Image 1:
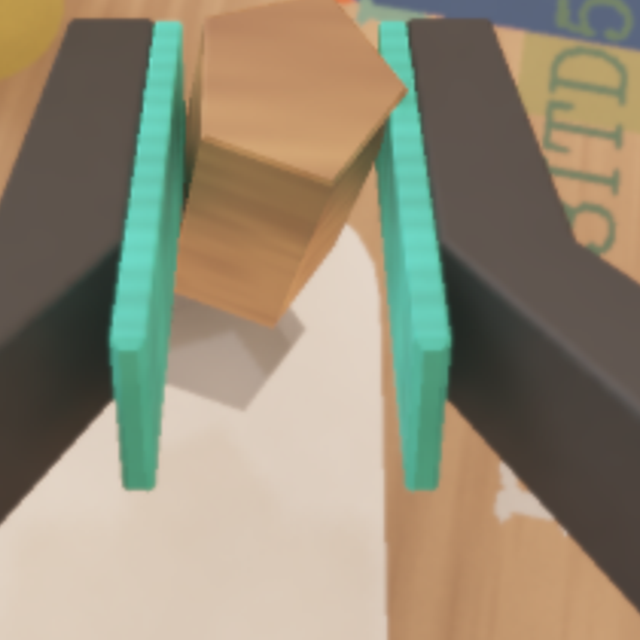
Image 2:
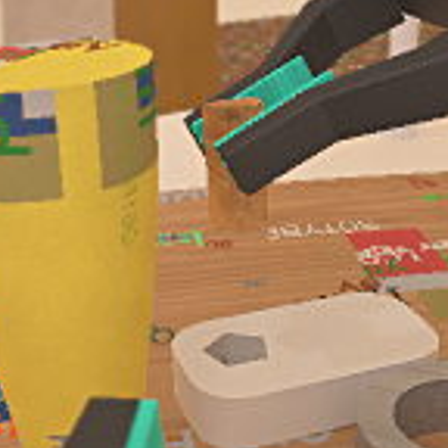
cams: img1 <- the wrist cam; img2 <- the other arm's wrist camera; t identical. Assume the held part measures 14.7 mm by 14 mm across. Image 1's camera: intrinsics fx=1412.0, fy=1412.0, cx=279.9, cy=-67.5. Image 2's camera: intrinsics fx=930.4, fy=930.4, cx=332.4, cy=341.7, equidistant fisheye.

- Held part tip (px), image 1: [244, 242]
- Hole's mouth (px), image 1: [220, 327]
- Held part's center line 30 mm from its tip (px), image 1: [296, 80]
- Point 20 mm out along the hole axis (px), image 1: [212, 258]
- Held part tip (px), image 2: [241, 224]
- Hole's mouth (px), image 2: [237, 348]
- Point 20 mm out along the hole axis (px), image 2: [235, 278]
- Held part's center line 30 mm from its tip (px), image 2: [234, 102]
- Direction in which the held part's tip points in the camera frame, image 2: [0.03, 0.92, 0.39]
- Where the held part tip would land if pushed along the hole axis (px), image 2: [244, 340]
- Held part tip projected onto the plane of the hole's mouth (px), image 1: [251, 359]
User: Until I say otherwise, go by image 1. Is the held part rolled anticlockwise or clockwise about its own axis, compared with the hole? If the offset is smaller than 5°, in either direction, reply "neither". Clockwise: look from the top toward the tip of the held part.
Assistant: neither
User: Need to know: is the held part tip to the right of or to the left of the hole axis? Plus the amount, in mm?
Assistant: Right, 2.9 mm
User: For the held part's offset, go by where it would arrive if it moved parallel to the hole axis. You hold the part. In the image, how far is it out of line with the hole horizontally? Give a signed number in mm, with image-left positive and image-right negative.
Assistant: -2.9 mm
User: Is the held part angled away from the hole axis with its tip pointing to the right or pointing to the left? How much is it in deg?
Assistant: Left, 8°
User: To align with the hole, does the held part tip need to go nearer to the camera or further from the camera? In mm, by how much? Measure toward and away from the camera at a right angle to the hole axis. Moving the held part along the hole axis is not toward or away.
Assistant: Further, 3.6 mm
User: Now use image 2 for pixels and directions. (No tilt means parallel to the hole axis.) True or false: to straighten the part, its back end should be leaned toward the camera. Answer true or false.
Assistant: true
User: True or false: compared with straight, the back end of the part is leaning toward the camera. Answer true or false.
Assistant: false
